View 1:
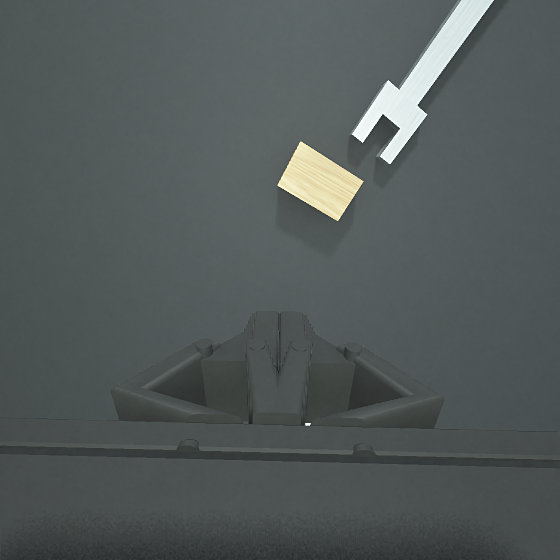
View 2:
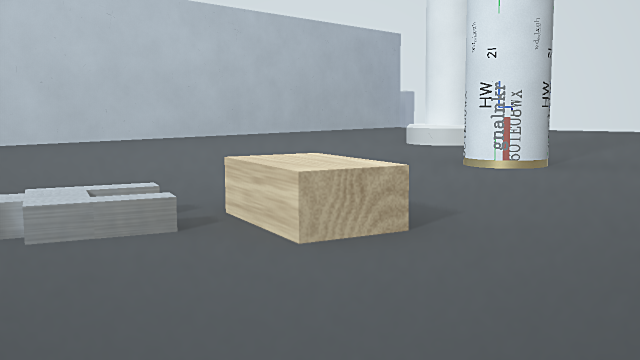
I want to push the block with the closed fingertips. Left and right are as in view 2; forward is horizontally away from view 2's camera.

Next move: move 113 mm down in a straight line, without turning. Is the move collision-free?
Yes
